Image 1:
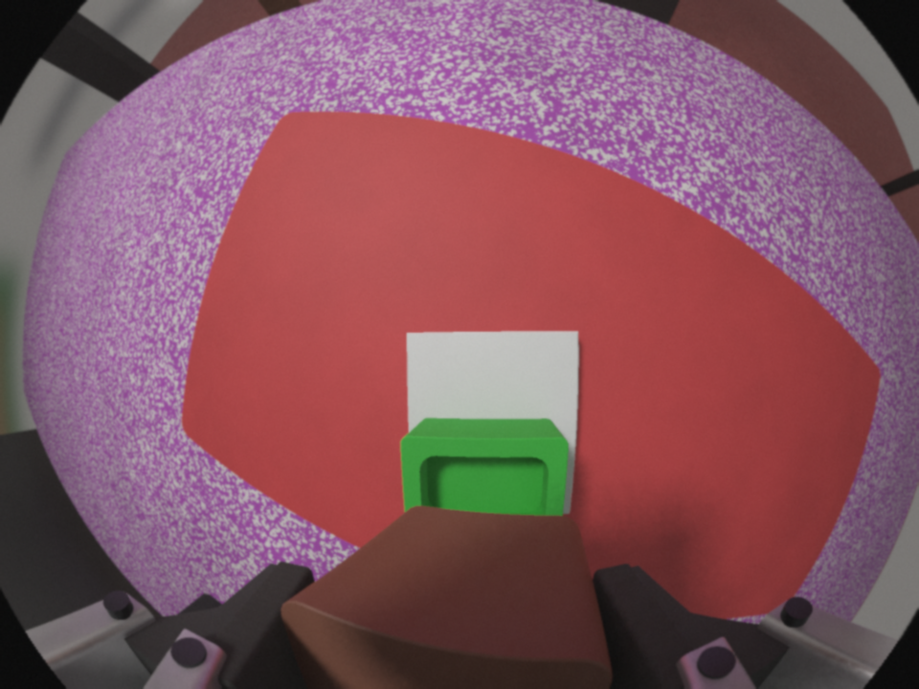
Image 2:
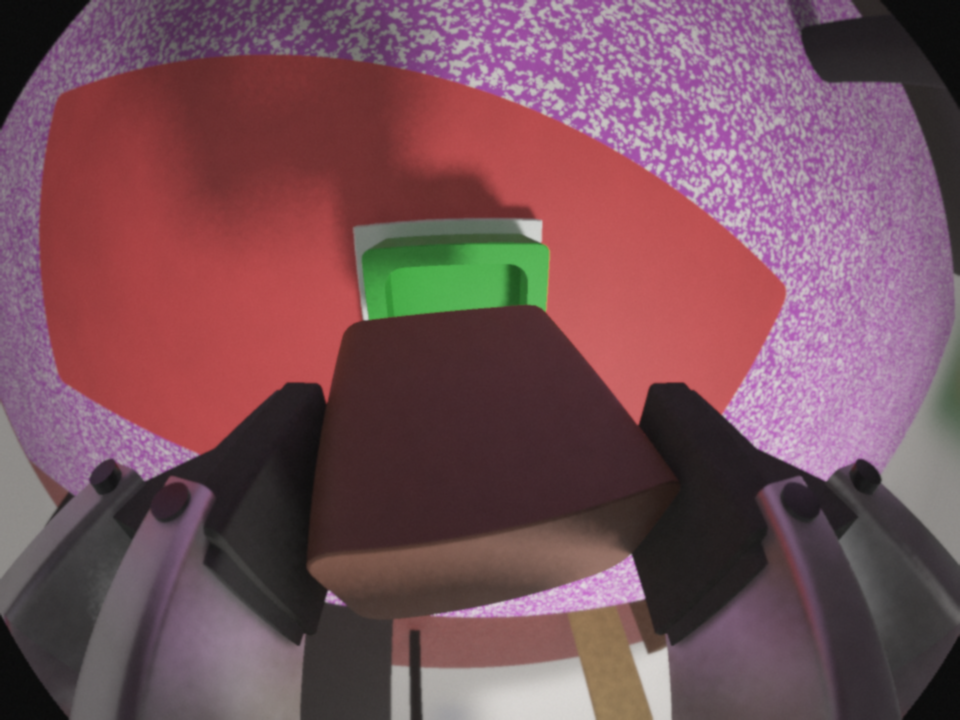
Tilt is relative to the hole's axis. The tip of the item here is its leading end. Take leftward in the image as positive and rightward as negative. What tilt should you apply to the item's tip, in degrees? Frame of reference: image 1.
7.9°
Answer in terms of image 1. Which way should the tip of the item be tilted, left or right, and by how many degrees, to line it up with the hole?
Left, 7.9 degrees
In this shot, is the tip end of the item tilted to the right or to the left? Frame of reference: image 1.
It's tilted to the right.
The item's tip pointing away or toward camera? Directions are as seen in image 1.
away
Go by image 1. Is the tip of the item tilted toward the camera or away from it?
away
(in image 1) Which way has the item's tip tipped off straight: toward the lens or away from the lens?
Away from the lens, by 6.9°.
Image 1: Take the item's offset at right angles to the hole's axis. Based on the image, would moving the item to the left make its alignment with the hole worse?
No
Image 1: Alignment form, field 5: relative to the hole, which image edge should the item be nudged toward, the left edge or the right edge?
Left edge
